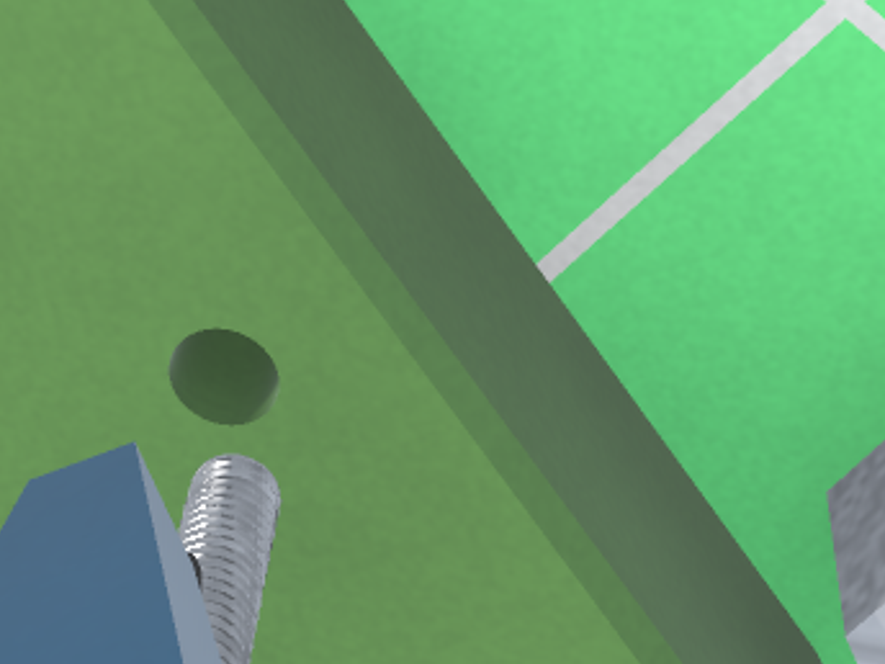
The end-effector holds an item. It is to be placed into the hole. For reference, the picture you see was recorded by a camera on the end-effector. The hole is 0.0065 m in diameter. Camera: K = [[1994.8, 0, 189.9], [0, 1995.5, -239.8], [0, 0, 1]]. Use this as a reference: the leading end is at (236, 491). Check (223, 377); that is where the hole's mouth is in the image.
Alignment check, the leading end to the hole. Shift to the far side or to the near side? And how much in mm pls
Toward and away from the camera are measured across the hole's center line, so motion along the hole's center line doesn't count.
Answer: 0.4 mm to the near side
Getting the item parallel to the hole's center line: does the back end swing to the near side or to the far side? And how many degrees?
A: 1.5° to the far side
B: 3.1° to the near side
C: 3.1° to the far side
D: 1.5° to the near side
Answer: C
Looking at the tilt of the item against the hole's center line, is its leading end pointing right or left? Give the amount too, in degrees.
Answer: 2.0° left
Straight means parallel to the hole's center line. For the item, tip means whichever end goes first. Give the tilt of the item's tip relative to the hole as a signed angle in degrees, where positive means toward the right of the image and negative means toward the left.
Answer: -2.0°
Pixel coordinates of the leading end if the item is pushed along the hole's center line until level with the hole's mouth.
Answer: (263, 397)
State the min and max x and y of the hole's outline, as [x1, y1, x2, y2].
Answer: [168, 328, 279, 425]
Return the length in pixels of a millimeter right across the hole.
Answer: 17.4
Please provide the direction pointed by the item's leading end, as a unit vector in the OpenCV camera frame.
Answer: [0.16, -0.27, 0.95]
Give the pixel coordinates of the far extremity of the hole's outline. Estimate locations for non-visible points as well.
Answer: (210, 421)
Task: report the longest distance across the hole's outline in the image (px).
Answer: 113
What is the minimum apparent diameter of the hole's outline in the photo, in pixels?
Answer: 93
